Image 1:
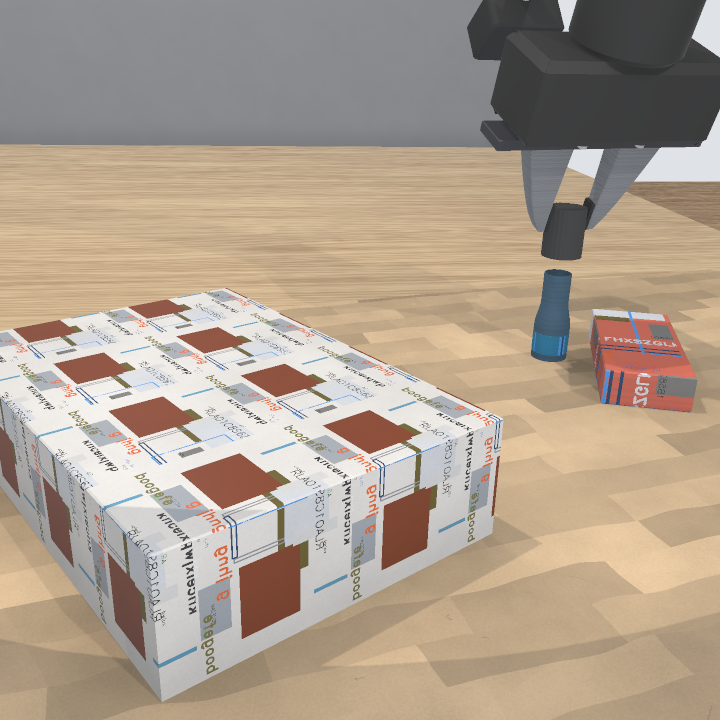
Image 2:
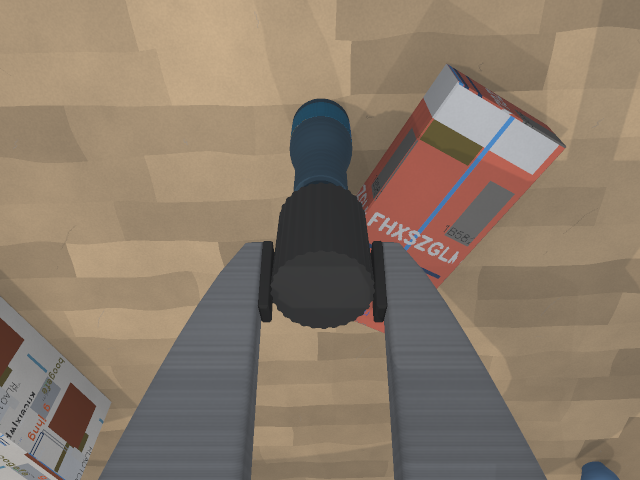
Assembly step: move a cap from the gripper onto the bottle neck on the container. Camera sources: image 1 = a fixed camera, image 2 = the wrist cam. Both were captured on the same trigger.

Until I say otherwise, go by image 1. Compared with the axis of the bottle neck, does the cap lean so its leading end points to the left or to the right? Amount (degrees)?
0°

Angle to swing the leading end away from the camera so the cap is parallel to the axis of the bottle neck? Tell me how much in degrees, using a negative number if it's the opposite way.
0
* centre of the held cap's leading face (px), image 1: (560, 255)
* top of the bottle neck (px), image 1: (558, 272)
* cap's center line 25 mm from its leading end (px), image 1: (566, 212)
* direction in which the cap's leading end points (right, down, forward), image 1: [-0.03, 0.93, 0.38]
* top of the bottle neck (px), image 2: (320, 200)
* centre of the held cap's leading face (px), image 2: (322, 220)
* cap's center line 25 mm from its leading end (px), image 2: (322, 281)
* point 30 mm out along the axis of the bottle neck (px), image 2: (320, 267)
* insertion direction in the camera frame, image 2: [0.00, -0.59, 0.80]
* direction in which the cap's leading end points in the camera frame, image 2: [0.00, -0.59, 0.80]
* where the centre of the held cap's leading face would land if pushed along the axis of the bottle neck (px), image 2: (322, 200)
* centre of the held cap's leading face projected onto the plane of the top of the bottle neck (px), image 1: (558, 272)

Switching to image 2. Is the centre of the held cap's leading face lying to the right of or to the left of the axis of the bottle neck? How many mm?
right, 0.5 mm
